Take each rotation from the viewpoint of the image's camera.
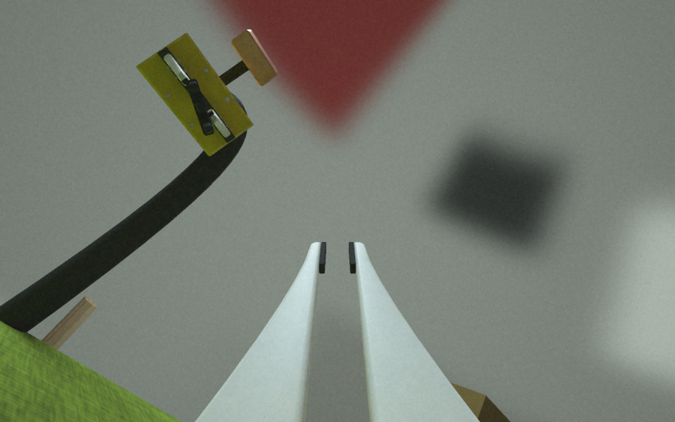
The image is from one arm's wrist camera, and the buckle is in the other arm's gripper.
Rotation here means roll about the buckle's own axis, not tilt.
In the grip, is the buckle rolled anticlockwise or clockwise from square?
clockwise
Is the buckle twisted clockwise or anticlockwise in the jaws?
clockwise
